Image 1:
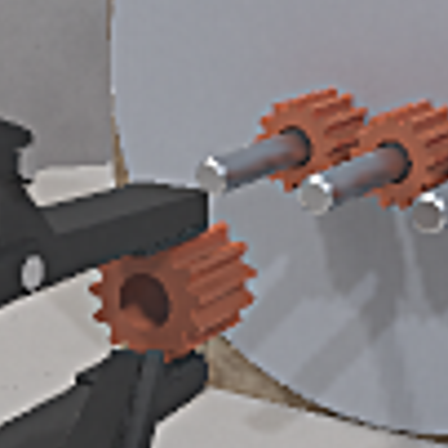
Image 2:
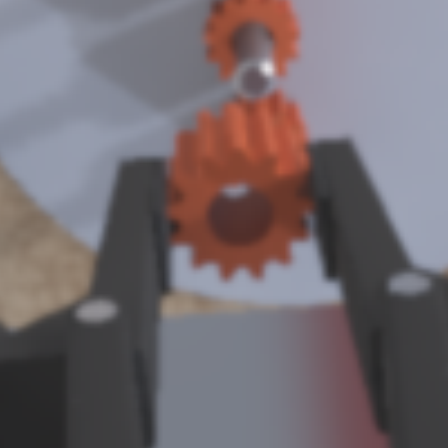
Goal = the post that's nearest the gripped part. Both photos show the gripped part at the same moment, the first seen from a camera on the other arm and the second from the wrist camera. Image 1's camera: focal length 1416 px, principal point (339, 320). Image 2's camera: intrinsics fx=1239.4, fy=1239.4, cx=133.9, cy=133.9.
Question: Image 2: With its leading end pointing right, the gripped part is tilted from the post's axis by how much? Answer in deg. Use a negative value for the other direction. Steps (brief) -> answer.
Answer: Leading end at (234, 165)
20 mm back along its center line: (240, 216)
If it were straight, that would be at (234, 206)
The difference has a component of 5.9 px right
At about 6.73 px/mm, that's 5.9 / 6.73 = 0.9 mm
Its rear end leans asin(0.9 / 20) = 3° that way, so its leading end points left
So: -3
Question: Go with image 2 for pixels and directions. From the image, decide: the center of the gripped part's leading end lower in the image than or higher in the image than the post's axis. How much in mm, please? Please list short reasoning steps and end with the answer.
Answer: Leading end at (234, 165), post at (254, 81)
Gap along the axis ≈ 45.2 mm
Pushed straight on, it lands at (234, 96)
Its miss has a component of 15.1 px toward the bottom of the picture
Scale that way ≈ 4.88 px/mm
Offset = 15.1 / 4.88 = 3.1 mm
So: lower, 3.1 mm
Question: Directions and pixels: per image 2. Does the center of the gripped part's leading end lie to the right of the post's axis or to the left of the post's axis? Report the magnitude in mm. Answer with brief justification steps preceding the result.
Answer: Leading end at (234, 165), post at (254, 81)
Gap along the axis ≈ 45.2 mm
Pushed straight on, it lands at (234, 96)
Its miss has a component of 19.0 px left
Scale that way ≈ 5.05 px/mm
Offset = 19.0 / 5.05 = 3.8 mm
So: left, 3.8 mm
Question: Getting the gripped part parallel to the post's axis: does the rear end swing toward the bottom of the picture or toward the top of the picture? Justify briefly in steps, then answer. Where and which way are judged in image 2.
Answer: Leading end at (234, 165)
20 mm back along its center line: (240, 216)
If it were straight, that would be at (234, 206)
The difference has a component of 9.2 px toward the bottom of the picture
At about 6.31 px/mm, that's 9.2 / 6.31 = 1.5 mm
Its rear end leans asin(1.5 / 20) = 4° that way, so its leading end points toward the top of the picture
So: up
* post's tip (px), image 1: (313, 196)
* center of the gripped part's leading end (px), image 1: (202, 274)
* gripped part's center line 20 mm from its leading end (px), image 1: (144, 302)
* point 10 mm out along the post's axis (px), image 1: (289, 207)
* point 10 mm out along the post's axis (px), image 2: (255, 93)
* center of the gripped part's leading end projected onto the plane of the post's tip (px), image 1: (324, 217)
